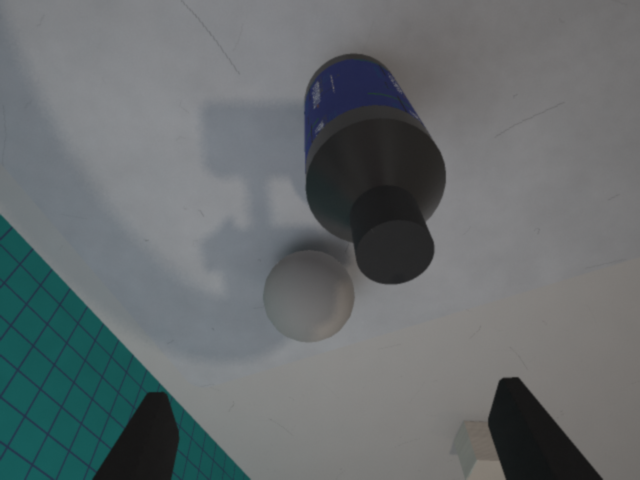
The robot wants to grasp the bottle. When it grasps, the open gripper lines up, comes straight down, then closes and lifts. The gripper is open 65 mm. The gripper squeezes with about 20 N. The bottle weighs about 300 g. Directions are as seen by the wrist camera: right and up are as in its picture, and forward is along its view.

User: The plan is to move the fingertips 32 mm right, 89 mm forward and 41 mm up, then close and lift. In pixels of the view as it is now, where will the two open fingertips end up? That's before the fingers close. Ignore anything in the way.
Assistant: (325, 225) and (489, 219)

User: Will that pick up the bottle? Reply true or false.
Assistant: true

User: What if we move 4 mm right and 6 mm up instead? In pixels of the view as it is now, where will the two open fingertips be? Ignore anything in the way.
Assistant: (195, 384) and (514, 371)

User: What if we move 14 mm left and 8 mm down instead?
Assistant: (105, 452) and (425, 438)

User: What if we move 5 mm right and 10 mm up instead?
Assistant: (199, 363) and (519, 350)

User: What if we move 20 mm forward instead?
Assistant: (198, 383) and (463, 372)

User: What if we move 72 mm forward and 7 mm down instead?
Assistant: (237, 356) and (418, 349)
